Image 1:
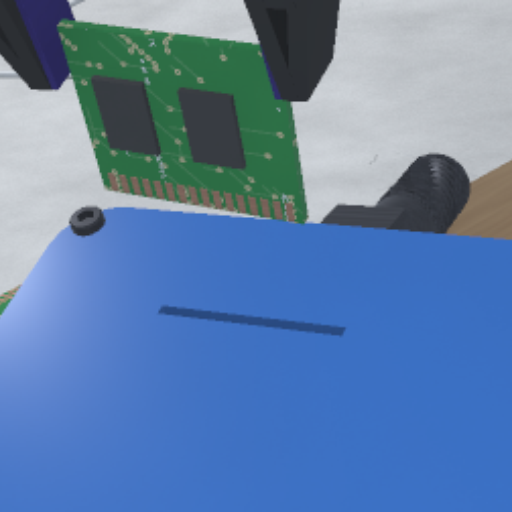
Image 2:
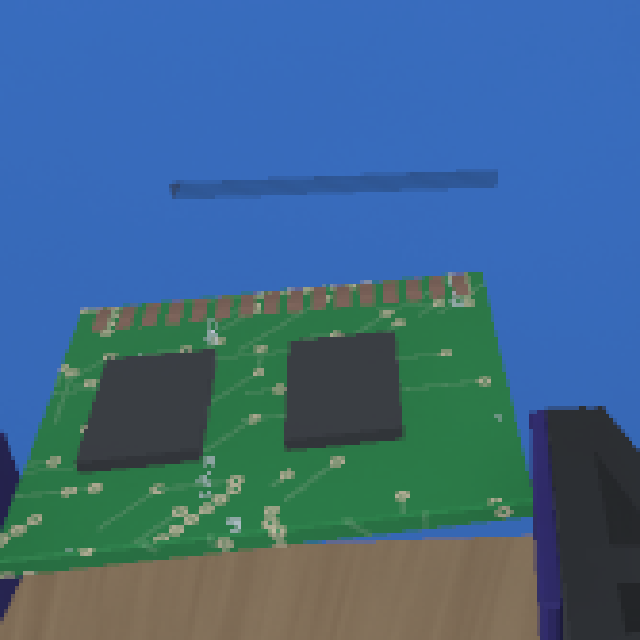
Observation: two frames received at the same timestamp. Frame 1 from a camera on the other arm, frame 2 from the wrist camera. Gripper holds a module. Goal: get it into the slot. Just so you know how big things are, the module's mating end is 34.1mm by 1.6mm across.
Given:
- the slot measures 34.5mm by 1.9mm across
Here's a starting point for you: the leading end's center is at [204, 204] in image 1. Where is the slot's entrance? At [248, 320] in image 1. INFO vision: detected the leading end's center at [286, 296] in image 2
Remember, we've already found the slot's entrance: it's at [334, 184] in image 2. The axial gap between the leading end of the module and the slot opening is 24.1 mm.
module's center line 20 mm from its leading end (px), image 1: [180, 97]
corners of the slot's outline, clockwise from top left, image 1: [162, 305], [346, 327], [341, 336], [157, 313]
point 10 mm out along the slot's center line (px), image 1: [233, 276]
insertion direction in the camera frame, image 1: [0.25, 0.62, 0.74]
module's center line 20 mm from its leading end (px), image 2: [276, 438]
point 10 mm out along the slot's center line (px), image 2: [323, 229]
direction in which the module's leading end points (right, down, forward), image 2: [-0.13, -0.54, 0.83]
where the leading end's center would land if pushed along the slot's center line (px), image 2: [319, 178]
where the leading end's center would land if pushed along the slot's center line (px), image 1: [243, 315]
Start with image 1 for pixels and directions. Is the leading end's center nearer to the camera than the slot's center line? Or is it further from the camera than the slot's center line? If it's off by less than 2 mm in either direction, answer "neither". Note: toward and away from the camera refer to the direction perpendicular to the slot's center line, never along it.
neither
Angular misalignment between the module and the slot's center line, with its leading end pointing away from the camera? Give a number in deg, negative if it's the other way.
4
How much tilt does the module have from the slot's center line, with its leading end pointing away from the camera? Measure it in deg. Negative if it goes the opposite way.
4
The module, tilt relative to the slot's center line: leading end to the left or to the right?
left
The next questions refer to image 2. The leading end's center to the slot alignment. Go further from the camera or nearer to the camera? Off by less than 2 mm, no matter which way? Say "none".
none
